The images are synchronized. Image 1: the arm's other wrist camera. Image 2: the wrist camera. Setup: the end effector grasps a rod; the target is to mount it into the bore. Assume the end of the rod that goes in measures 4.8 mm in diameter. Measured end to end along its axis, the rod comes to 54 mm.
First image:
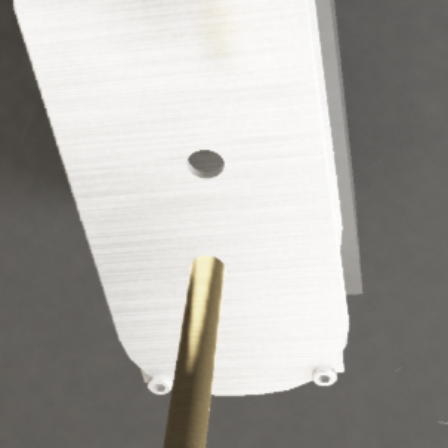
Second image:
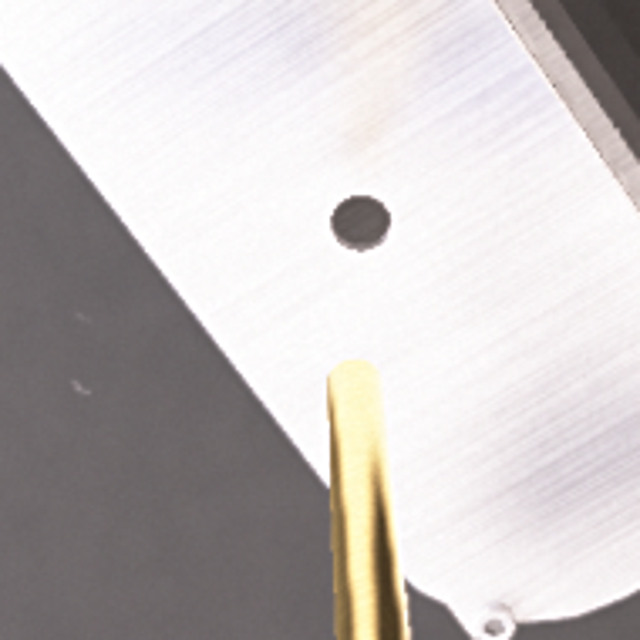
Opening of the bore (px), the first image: (205, 164)
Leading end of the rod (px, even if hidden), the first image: (208, 265)
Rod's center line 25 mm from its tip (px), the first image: (188, 415)
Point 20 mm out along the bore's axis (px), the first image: (198, 257)
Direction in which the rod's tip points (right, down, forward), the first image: [0.12, -0.59, 0.80]
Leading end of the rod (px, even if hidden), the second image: (354, 380)
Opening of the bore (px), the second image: (361, 223)
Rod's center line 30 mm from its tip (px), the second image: (370, 600)
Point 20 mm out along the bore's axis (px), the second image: (358, 321)
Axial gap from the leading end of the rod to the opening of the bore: 24 mm
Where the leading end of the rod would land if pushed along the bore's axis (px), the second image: (358, 254)
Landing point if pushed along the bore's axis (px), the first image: (215, 150)

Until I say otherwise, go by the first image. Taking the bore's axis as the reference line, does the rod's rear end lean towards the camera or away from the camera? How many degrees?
Towards, 1°

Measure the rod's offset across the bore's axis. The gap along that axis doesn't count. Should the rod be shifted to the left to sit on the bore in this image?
Yes

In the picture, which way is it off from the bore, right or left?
right

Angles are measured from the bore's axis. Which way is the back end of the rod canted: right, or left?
It's canted left.

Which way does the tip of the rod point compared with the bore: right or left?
Right

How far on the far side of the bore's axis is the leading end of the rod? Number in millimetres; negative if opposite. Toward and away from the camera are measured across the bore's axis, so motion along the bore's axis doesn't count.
-3

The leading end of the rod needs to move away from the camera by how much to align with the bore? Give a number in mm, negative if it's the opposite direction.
3
